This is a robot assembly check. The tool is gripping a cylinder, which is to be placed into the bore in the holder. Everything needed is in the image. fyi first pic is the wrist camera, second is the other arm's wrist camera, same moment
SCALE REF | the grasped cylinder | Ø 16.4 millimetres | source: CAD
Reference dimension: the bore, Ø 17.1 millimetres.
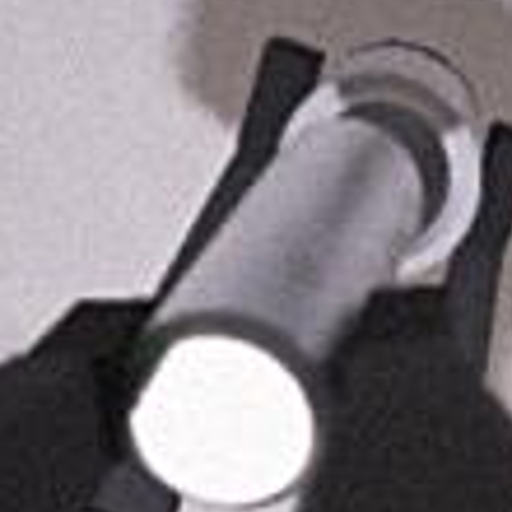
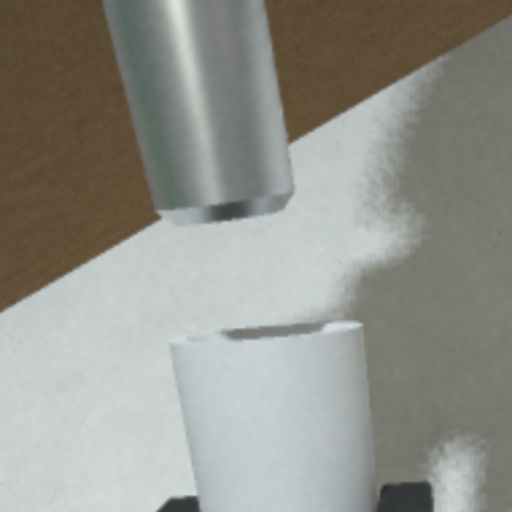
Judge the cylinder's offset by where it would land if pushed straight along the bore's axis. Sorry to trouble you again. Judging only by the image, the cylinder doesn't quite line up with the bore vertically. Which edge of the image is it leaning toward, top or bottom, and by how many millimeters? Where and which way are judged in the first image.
Top, 1 mm
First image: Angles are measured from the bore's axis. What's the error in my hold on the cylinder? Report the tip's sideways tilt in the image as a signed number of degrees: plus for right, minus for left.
4.4°
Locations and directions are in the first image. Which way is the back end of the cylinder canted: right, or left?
It's canted left.
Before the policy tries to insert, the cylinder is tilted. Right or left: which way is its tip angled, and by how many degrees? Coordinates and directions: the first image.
Right, 4.4 degrees
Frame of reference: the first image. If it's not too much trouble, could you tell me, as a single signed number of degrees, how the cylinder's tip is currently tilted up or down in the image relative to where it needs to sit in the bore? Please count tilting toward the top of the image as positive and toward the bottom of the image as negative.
+5.2°
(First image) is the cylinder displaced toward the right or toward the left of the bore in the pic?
toward the left
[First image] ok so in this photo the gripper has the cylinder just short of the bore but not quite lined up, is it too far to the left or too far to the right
too far to the left
